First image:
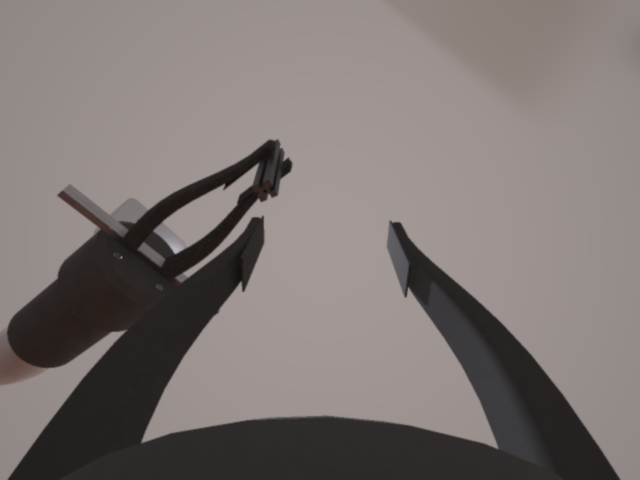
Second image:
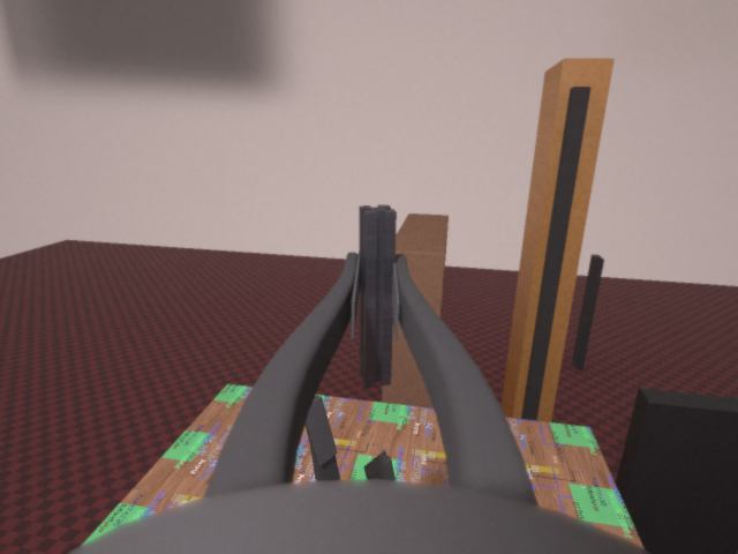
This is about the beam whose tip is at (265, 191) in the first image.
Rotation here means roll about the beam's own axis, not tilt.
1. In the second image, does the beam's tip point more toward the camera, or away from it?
away
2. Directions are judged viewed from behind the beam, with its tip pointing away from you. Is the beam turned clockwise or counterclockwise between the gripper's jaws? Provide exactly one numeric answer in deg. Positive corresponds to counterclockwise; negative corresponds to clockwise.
+15
